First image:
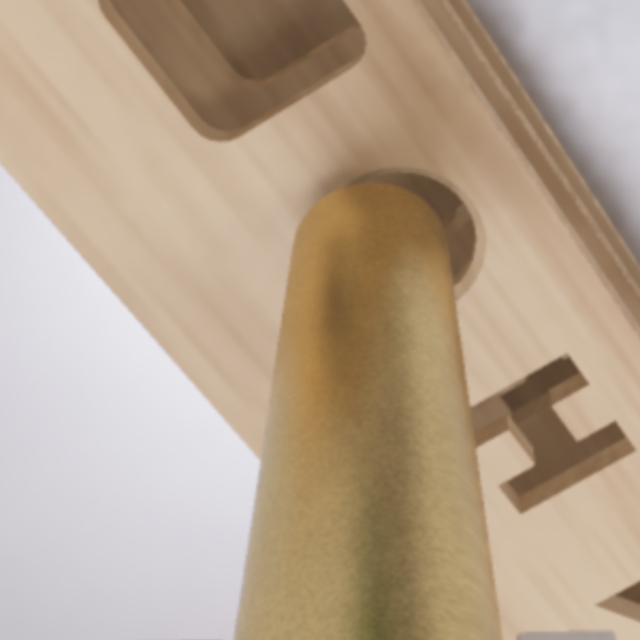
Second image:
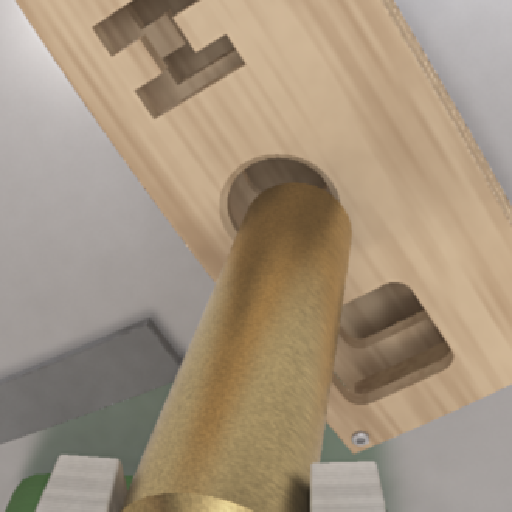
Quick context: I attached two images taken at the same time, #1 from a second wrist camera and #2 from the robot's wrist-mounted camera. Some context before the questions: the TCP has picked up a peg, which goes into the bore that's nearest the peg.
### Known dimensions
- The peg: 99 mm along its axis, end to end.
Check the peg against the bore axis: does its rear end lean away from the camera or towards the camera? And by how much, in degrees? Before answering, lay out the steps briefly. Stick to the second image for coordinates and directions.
Leading end at [298, 228]
50 mm back along its center line: [263, 353]
If it were straight, that would be at [283, 357]
The difference has a component of 0.2 px away from the camera
At about 4.3 px/mm, that's 0.2 / 4.3 = 0.0 mm
Its rear end leans asin(0.0 / 50) = 0° that way
Answer: 0°
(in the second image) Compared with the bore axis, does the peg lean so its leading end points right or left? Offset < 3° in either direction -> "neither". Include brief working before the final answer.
Leading end at [298, 228]
50 mm back along its center line: [263, 353]
If it were straight, that would be at [283, 357]
The difference has a component of 20.0 px left
At about 5.56 px/mm, that's 20.0 / 5.56 = 3.6 mm
Its rear end leans asin(3.6 / 50) = 4° that way, so its leading end points right
Answer: right
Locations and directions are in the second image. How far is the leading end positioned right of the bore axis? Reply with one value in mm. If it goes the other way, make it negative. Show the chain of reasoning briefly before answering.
Leading end at [298, 228], bore at [279, 210]
Gap along the axis ≈ 4.8 mm
Pushed straight in, it lands at [299, 219]
Its miss has a component of 20.9 px right
Scale that way ≈ 4.13 px/mm
Offset = 20.9 / 4.13 = 5.1 mm
Answer: +5.1
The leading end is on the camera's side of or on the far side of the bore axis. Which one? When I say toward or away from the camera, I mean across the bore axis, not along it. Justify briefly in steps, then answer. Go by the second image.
The second image: leading end at [298, 228], bore at [279, 210]
The first image: leading end at [370, 247], bore at [401, 245]
Let g be the gap along the axis, d the offset away from the second image's camera, and s the offset to the right in the second image
s ≈ 5.1 mm
In the second image it looks 3.4 mm out along the axis: 0.46 g + 0.89 d - 0.03 s = 3.4
In the first image it looks 0.8 mm out along the axis: 0.46 g - 0.89 d - 0.01 s = 0.8
Solving: g = 4.8 mm, d = 1.5 mm
Answer: far side
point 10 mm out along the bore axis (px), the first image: [398, 273]
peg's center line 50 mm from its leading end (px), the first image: [370, 438]
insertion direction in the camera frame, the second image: [0.02, -0.31, 0.95]
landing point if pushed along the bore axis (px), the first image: [372, 234]
